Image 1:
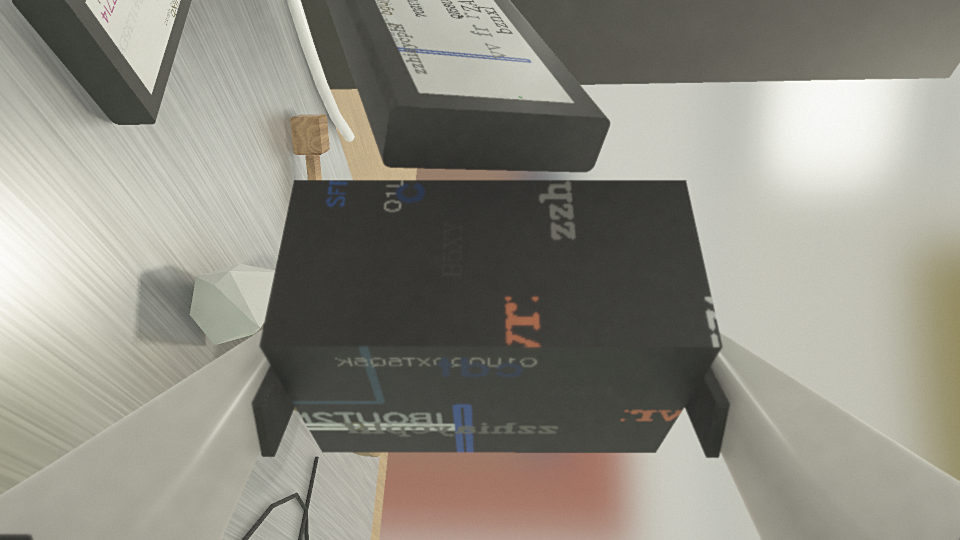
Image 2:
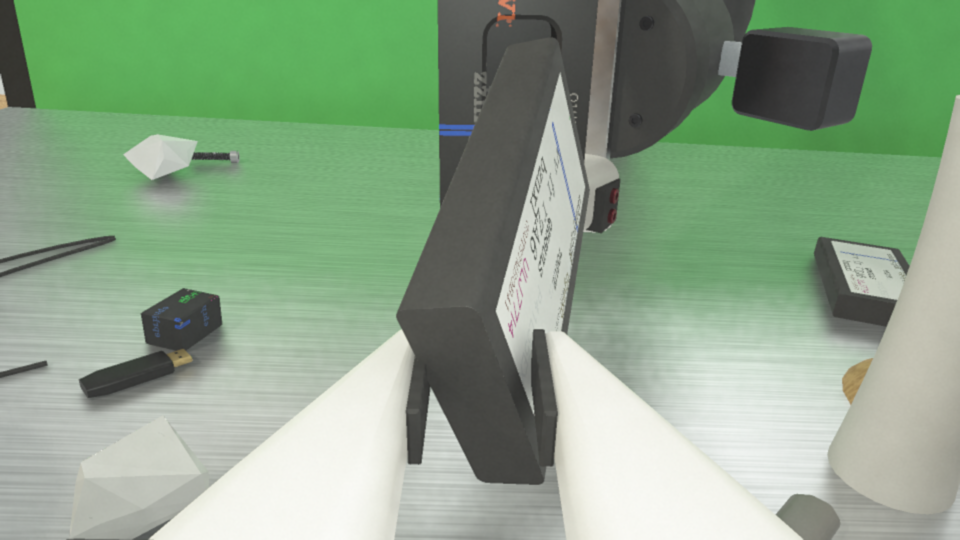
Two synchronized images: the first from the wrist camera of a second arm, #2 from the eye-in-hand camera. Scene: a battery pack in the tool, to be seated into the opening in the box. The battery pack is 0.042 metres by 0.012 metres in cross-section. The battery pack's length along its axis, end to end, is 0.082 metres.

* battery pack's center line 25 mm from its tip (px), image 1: (462, 77)
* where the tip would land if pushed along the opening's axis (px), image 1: (502, 228)
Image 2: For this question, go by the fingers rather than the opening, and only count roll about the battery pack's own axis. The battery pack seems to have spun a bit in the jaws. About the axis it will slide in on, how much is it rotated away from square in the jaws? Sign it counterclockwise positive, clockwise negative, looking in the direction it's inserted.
17°
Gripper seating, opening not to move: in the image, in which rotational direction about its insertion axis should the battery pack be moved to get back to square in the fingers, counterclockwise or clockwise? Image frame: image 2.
Clockwise
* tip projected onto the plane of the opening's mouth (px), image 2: (543, 108)
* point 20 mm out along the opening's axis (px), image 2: (523, 134)
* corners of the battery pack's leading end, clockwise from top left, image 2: (504, 45), (557, 35), (591, 194), (544, 199)
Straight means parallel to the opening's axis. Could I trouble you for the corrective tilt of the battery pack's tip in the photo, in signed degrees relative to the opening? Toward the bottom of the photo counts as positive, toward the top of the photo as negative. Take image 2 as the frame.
+17°
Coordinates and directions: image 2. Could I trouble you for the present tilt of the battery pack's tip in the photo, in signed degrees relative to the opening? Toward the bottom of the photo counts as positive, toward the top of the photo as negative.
-17°
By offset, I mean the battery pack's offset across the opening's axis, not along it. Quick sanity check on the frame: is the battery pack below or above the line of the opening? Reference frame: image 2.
Above
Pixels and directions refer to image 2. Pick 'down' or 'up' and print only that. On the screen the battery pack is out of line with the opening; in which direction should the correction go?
down
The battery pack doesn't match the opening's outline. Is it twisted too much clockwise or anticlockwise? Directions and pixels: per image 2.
anticlockwise
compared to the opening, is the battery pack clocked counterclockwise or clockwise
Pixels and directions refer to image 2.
counterclockwise
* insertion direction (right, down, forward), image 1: [0.00, 0.83, -0.55]
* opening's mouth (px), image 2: (519, 116)
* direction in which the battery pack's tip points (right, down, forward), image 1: [0.29, 0.67, -0.68]
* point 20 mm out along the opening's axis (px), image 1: (488, 164)
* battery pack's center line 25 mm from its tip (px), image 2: (534, 186)
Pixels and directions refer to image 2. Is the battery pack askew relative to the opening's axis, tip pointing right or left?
right
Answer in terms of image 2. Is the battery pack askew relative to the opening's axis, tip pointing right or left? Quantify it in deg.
right, 12°
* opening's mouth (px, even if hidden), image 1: (488, 251)
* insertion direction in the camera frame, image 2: [0.00, -0.44, 0.90]
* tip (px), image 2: (550, 125)
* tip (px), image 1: (500, 142)
